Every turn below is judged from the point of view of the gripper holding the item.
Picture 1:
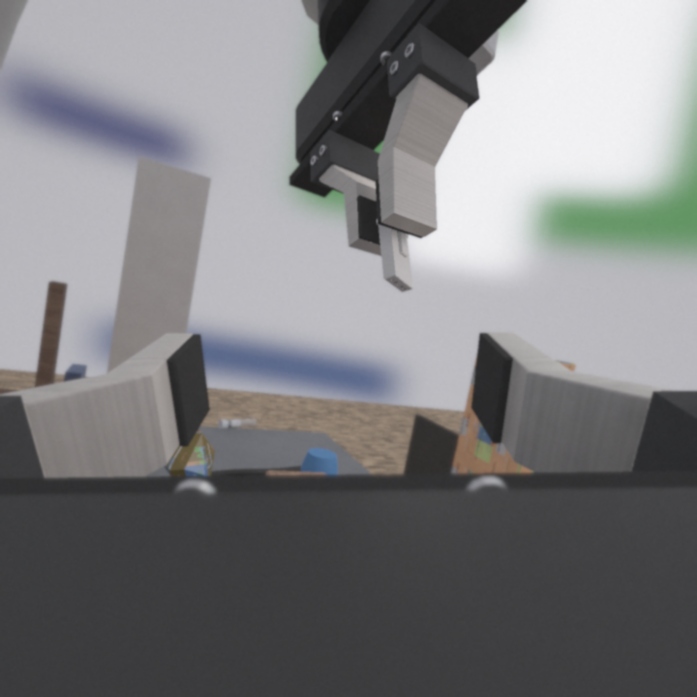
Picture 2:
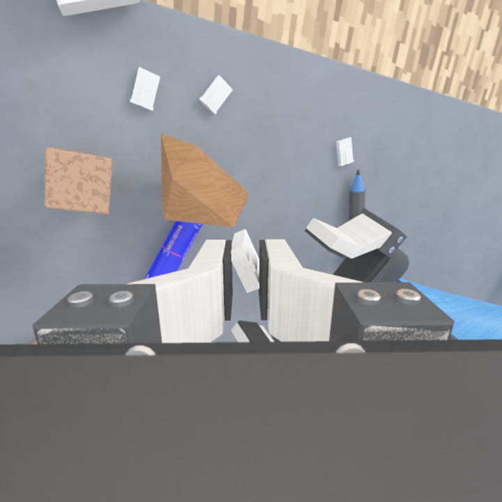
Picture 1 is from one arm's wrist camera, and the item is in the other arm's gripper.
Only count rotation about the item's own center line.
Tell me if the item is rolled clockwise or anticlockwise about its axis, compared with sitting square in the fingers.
anticlockwise
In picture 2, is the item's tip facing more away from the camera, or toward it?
away
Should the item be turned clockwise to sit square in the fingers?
yes
